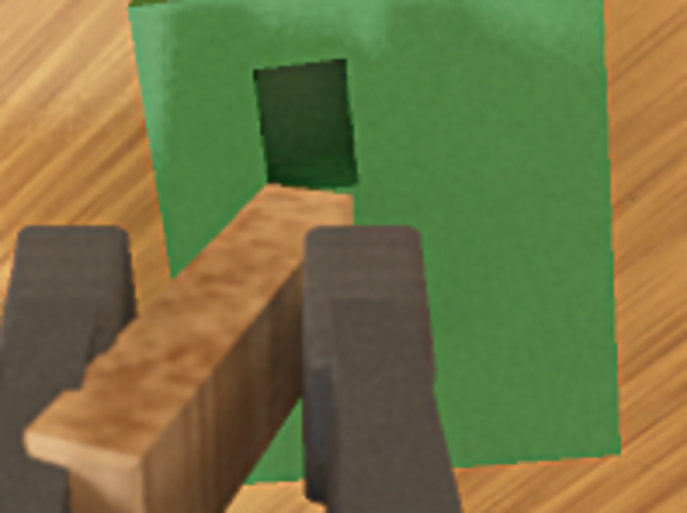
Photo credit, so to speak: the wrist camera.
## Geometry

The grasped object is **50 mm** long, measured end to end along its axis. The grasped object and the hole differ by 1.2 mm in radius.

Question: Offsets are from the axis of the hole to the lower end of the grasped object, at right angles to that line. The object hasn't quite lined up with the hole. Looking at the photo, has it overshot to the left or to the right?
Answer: It has overshot to the left.
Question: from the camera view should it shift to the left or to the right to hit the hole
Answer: to the right
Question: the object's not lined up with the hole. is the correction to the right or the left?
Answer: to the right
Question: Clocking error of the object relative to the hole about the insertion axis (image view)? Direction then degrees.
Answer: CW 7 deg
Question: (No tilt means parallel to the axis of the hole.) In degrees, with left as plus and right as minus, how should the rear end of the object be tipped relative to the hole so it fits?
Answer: -20°
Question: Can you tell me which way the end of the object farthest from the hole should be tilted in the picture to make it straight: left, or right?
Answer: Right
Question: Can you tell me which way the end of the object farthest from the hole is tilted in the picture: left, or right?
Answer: Left
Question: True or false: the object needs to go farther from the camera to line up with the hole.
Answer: False
